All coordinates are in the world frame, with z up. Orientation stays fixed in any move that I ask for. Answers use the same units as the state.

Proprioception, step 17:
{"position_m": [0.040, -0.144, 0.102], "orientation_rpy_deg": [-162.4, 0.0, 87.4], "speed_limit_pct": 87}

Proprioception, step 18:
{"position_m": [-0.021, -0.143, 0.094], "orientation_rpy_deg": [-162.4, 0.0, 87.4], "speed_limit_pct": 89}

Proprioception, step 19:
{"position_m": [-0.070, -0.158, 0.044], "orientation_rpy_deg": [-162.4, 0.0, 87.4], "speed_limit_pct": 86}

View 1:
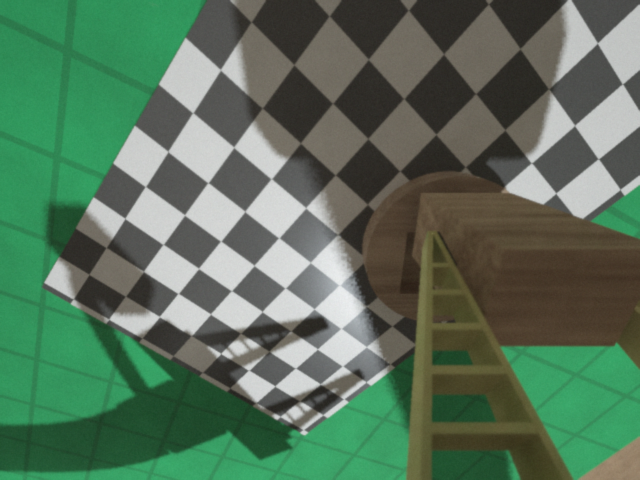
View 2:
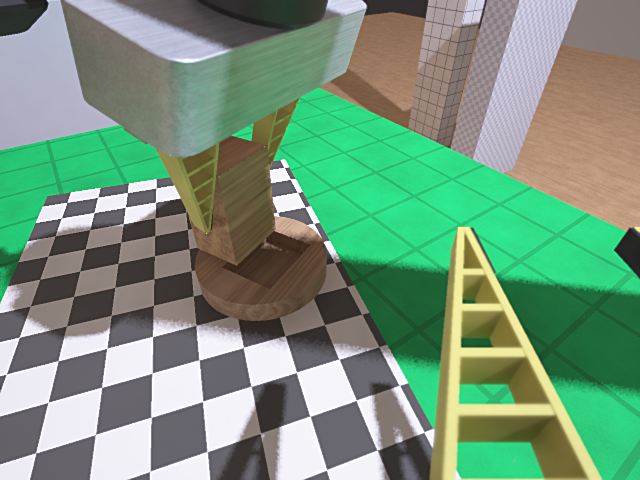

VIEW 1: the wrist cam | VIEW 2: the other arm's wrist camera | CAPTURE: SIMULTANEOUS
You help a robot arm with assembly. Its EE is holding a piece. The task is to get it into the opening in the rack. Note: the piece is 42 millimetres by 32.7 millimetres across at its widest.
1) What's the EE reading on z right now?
0.044 m
